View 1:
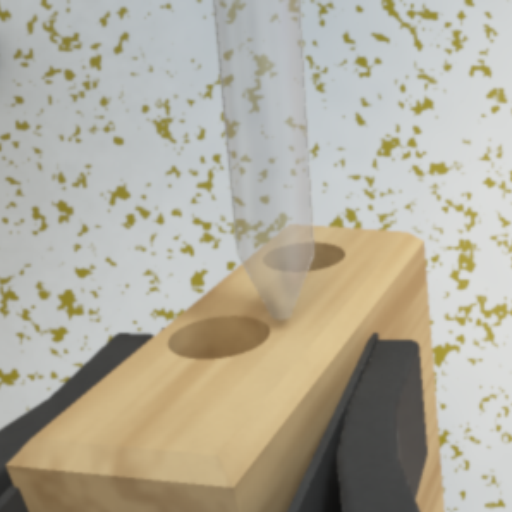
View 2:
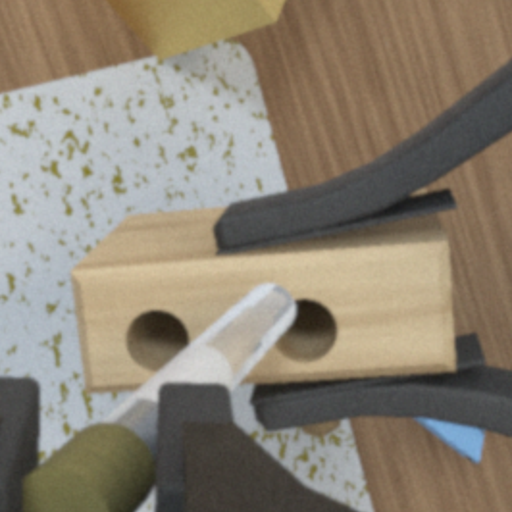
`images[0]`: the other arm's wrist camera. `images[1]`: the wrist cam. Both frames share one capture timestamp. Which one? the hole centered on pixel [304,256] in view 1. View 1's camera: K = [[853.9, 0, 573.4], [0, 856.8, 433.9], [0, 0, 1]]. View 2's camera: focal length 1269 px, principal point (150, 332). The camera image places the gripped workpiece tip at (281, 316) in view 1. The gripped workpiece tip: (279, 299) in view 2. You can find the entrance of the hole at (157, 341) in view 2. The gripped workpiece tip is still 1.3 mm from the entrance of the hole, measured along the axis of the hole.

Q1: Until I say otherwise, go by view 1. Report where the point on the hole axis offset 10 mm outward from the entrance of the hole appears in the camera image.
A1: (292, 182)
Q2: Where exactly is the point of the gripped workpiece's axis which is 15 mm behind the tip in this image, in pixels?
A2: (270, 179)
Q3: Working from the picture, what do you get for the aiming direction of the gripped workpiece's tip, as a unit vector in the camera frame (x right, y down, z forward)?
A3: [-0.07, 0.91, 0.41]
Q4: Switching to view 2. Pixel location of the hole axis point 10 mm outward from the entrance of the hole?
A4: (148, 357)
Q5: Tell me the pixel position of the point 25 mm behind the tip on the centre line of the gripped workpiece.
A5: (243, 335)
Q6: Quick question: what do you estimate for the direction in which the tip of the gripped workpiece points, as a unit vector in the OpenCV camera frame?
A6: [0.30, -0.23, 0.93]
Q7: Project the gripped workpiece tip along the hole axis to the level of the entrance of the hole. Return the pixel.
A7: (279, 297)
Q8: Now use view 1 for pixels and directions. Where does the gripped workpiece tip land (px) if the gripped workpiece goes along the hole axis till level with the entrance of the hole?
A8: (282, 327)
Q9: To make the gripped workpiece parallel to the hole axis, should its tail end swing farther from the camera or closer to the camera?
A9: closer
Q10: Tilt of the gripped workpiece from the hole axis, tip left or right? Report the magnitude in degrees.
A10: 5.2° left
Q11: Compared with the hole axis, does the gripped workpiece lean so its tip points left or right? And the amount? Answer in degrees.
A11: 5.2° left
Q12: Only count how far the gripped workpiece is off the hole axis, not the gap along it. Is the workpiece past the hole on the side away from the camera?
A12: No
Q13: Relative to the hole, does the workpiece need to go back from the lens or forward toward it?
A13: Back from the lens, 21.3 mm.
